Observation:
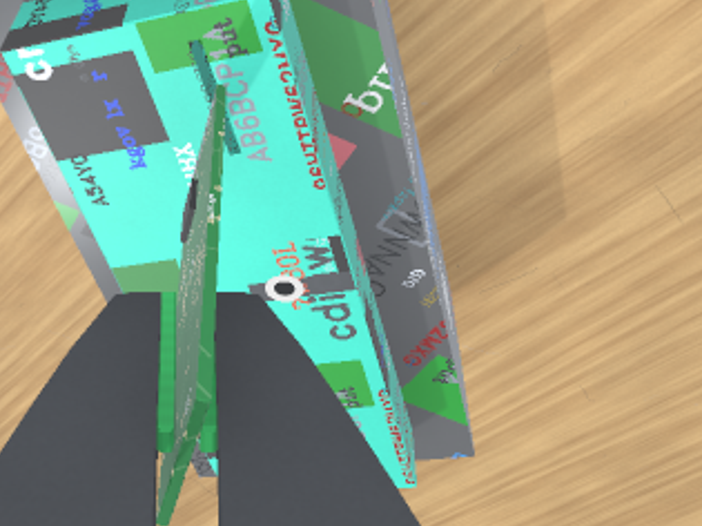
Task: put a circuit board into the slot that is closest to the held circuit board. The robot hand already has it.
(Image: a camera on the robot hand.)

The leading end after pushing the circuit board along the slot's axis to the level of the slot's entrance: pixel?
(209, 122)
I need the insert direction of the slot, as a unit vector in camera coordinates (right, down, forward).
[0.11, -0.61, 0.78]
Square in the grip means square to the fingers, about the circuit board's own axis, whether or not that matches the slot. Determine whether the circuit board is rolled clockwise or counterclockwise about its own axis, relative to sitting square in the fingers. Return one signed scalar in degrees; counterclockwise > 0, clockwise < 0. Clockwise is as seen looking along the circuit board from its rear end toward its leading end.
-11.6
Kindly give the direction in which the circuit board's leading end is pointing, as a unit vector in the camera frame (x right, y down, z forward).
[0.06, -0.57, 0.82]
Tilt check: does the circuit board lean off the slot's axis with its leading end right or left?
Left
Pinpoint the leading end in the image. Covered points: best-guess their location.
(206, 142)
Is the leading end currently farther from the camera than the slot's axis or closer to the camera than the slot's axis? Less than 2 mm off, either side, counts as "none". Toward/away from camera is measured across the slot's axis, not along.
Farther
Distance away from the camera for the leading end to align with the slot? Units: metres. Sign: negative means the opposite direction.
-0.005
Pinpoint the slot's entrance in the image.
(215, 99)
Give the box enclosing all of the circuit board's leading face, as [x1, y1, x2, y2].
[187, 83, 226, 197]
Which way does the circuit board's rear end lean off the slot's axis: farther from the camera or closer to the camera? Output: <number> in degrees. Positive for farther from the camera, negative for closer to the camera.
-3.9
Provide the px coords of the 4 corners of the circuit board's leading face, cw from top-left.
(217, 83), (226, 85), (196, 197), (187, 195)
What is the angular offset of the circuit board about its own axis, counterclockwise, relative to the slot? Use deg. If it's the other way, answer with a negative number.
-29.1
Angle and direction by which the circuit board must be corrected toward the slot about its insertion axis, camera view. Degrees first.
29.1° counterclockwise
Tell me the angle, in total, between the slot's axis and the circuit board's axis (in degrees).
4.6 degrees
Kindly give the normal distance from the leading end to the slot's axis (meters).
0.005 m
